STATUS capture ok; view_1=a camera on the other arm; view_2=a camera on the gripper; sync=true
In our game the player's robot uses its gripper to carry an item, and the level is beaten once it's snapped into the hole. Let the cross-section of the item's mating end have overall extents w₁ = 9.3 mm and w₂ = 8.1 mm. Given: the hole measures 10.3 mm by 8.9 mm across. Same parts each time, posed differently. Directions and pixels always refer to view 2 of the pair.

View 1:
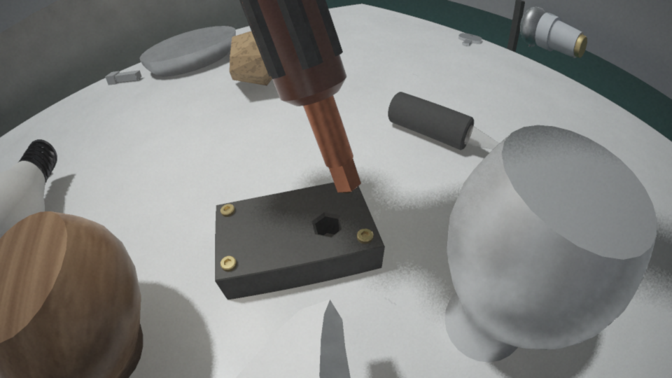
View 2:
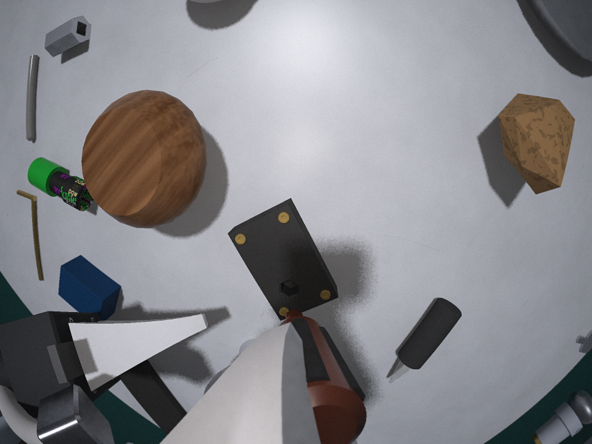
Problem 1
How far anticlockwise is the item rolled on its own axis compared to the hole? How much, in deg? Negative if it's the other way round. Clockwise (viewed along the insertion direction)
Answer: -1
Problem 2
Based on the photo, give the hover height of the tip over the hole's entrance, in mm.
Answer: 17

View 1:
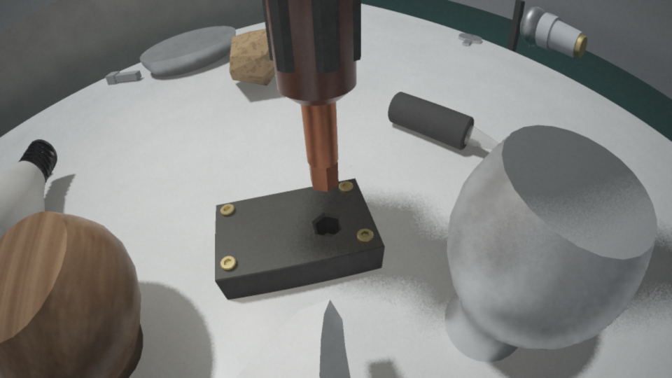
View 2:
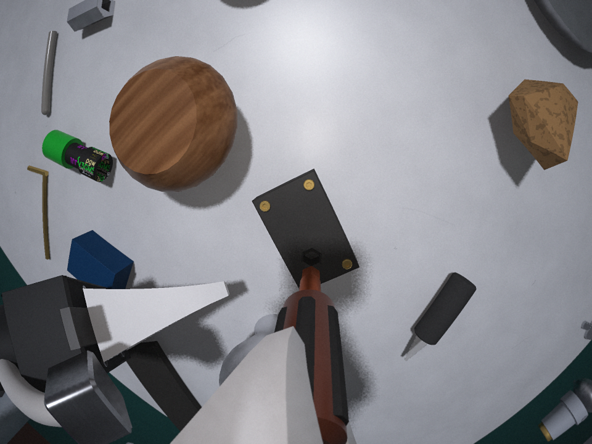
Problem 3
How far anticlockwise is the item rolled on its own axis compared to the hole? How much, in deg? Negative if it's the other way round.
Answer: 0
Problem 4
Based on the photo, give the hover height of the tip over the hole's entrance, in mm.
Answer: 20
